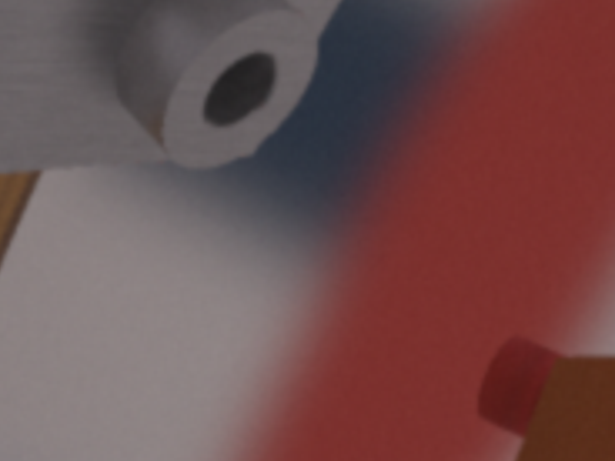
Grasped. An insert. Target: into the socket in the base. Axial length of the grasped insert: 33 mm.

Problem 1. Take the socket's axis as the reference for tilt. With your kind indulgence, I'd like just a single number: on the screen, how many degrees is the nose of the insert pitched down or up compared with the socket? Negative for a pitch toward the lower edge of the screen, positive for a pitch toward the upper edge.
-18°

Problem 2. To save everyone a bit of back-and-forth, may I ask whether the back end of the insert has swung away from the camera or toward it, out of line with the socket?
Toward

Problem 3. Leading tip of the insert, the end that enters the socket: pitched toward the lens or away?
Away

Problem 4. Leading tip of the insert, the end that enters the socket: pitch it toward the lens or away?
Toward the lens

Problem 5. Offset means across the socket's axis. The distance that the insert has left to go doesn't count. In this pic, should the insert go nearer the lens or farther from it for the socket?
Farther

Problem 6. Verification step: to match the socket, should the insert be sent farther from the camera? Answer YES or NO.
YES

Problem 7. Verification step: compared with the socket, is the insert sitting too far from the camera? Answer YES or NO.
NO
